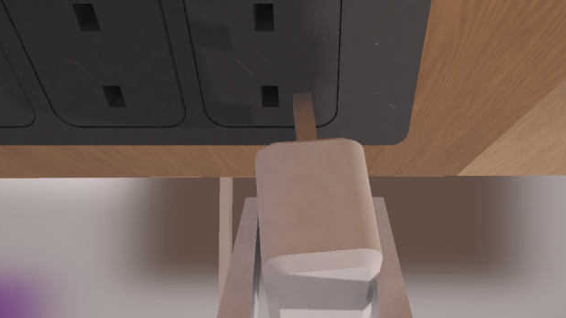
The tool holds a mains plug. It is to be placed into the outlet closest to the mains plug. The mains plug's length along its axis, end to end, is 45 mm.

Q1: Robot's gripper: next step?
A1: Tilt the mains plug's tail end 6.2° left and 6.2° to the near side, pivoting on its tip. Shift the mains plug 9.2 mm left and 10.0 mm to the near side. Then slide it straight in.
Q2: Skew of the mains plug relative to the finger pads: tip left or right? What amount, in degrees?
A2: Left, 5.7°
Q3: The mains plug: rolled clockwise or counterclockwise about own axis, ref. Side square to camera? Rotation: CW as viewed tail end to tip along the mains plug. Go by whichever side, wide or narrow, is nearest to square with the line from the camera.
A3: Clockwise
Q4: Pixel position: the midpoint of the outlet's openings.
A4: (266,59)
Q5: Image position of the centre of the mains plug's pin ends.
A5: (302,134)
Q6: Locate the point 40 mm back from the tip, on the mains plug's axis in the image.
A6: (320,286)
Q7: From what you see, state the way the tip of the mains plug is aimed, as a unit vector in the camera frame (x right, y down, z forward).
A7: [-0.10, -0.87, 0.49]
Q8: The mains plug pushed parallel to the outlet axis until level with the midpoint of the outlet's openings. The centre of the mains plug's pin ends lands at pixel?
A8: (303,95)
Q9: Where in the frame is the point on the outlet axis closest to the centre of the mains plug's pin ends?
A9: (263,98)
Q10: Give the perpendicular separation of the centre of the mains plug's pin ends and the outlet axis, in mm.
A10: 13.6 mm
